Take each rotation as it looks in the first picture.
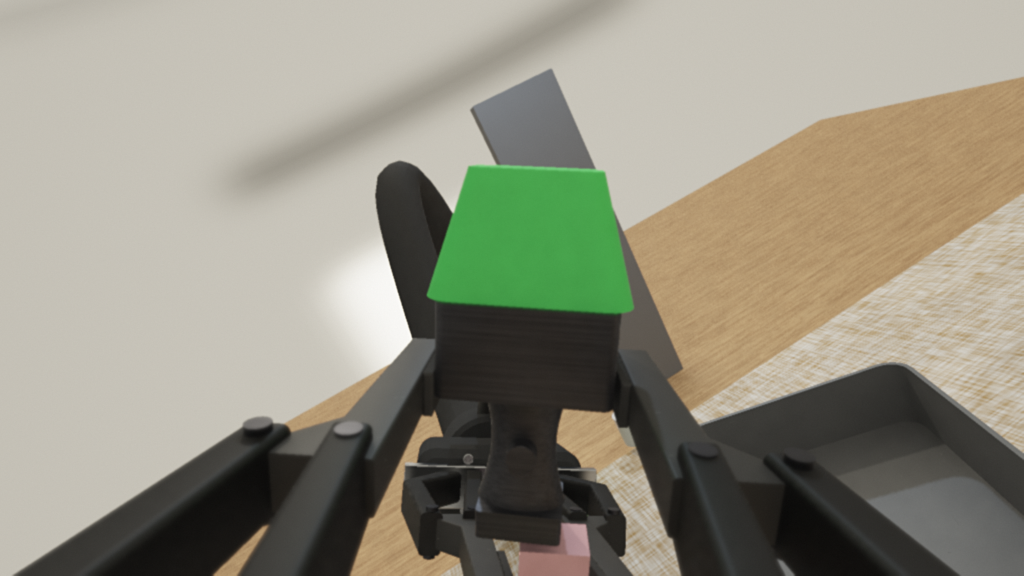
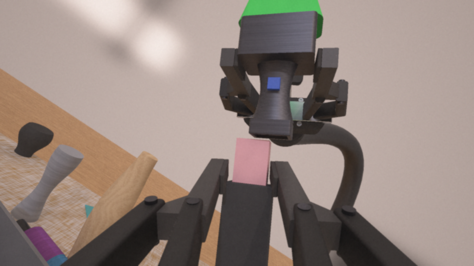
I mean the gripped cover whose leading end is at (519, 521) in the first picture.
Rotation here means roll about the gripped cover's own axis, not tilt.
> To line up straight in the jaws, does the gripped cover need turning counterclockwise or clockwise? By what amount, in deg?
Counterclockwise, 4°
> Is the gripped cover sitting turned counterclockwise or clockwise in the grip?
Clockwise
